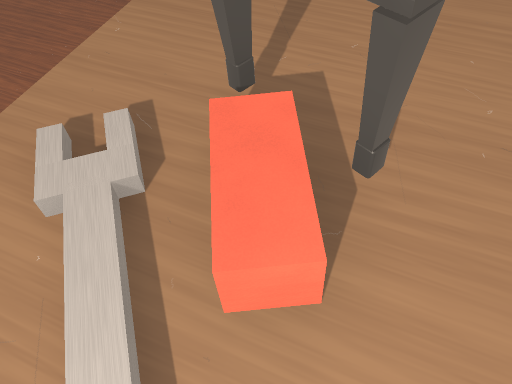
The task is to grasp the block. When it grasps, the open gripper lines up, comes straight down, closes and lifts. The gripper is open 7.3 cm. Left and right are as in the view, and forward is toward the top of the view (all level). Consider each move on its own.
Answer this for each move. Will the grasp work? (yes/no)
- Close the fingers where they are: no
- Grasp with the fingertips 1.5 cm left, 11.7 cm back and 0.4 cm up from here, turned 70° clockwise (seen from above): no
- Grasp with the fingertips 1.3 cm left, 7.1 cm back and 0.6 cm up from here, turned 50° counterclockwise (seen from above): yes
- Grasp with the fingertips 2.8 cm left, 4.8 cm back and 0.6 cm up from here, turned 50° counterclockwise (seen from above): yes
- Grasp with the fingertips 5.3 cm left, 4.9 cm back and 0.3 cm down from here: no
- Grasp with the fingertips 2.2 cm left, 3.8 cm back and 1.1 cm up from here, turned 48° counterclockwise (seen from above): yes
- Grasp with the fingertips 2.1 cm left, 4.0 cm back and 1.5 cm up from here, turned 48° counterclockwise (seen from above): yes
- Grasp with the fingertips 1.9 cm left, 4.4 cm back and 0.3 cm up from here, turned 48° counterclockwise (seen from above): yes
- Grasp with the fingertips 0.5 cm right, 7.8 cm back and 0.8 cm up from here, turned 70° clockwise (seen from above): no
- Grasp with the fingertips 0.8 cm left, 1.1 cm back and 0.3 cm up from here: no
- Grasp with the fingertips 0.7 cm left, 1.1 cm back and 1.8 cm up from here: no
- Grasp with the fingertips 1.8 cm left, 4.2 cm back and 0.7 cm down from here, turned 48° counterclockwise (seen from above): yes
